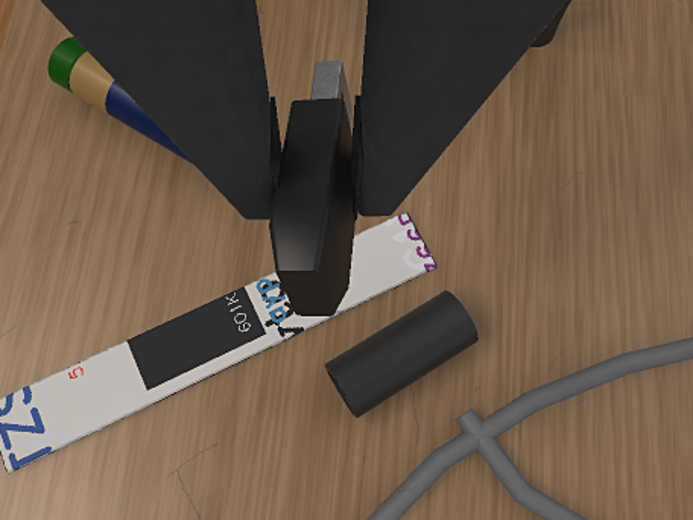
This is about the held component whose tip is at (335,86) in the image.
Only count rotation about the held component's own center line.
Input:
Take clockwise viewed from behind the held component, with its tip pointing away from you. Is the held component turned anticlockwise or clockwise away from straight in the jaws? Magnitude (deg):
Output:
Anticlockwise, 10°
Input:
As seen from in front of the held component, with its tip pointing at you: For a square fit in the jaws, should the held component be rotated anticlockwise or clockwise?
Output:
Anticlockwise
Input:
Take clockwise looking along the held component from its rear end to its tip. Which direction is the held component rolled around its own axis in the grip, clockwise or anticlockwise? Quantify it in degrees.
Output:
Anticlockwise, 10°
